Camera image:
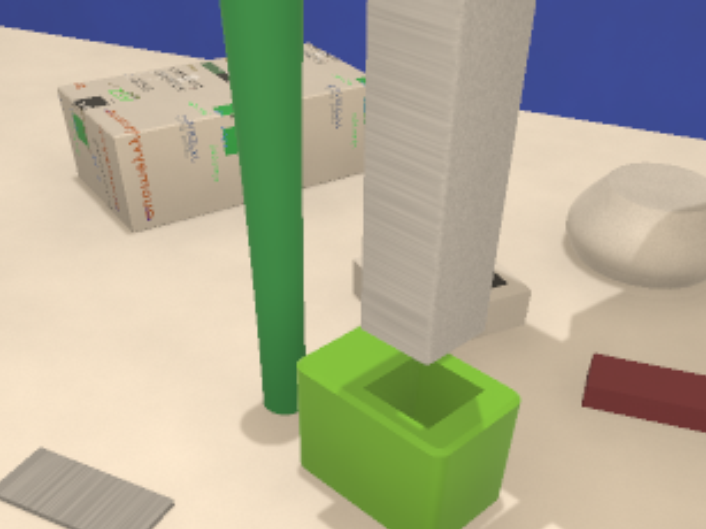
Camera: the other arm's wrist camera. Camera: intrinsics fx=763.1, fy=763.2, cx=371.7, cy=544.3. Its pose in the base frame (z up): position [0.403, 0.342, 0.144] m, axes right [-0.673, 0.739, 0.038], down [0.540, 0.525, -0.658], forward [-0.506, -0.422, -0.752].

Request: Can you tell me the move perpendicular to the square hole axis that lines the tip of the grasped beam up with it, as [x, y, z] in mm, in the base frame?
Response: [-1.6, 1.0, 0.0]
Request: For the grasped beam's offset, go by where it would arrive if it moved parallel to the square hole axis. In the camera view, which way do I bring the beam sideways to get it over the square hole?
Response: To the right
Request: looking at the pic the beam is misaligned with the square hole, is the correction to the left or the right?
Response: to the right
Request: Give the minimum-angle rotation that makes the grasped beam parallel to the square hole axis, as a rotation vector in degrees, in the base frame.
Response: [-1, 0, 0]
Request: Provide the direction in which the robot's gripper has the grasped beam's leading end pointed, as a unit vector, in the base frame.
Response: [0.01, 0.02, -1.00]
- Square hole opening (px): [424, 389]
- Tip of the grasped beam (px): [423, 328]
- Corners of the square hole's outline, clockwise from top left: [362, 388], [420, 353], [485, 390], [428, 429]
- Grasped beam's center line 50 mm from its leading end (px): [445, 67]
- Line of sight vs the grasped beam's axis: 58 degrees
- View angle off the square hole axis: 53 degrees
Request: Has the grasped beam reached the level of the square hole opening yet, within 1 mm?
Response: No
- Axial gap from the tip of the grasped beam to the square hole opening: 0.0167 m
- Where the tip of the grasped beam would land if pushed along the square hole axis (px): [416, 390]
